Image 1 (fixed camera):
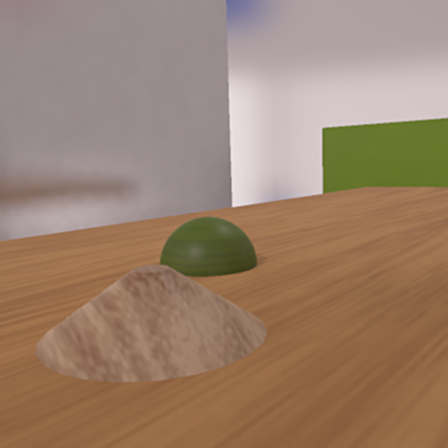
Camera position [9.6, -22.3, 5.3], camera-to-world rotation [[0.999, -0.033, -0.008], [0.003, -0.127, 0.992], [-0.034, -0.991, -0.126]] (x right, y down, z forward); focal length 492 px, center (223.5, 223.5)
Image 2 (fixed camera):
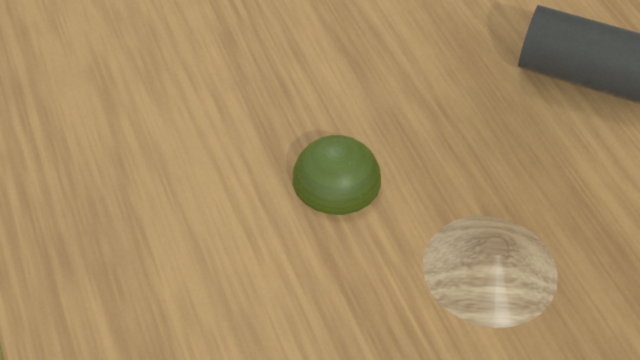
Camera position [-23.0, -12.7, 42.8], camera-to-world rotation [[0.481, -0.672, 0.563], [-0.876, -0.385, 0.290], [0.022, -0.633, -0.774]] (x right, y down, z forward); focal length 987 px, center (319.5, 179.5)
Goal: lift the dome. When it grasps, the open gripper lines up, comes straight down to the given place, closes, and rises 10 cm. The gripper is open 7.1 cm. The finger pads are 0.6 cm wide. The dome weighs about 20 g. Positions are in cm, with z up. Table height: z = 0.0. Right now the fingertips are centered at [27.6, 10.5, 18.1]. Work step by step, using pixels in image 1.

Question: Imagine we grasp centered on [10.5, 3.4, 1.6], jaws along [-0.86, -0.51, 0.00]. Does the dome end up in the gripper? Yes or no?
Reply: Open fingertips: [184, 238] and [297, 224]
Their height above the table: 1.6 cm
Way in: a finger hits the dome at [182, 231].
Answer: No
